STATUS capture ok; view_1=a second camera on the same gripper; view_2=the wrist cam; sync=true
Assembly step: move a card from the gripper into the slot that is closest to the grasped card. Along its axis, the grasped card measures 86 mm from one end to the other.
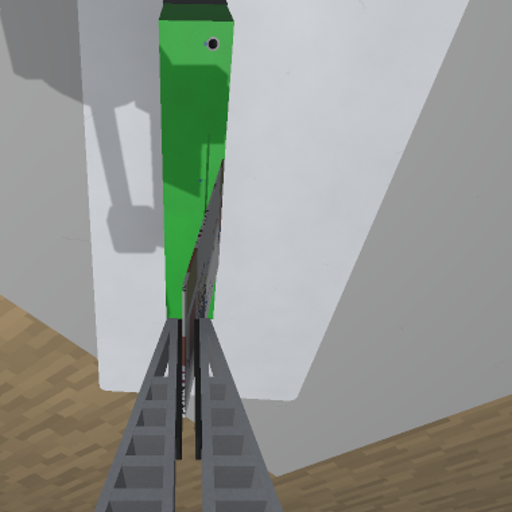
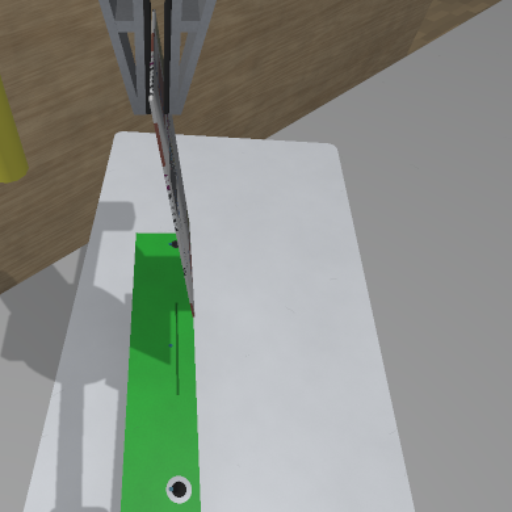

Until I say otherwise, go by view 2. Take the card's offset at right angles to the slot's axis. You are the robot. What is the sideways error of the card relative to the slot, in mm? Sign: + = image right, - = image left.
+2.8 mm

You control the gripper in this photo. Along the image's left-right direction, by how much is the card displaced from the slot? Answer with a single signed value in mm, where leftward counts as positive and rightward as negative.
-2.8 mm

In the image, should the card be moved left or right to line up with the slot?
Left

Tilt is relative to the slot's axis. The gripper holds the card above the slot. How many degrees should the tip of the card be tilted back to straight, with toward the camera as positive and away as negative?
-3°

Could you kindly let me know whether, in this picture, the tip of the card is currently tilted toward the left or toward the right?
The tip is tilted toward the right.

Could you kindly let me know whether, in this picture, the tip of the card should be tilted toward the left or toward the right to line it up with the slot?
The tip should be tilted toward the left.

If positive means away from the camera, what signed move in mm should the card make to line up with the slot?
-10.9 mm

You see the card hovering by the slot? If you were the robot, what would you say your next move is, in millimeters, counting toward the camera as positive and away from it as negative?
+10.9 mm

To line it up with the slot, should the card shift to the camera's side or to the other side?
the camera's side
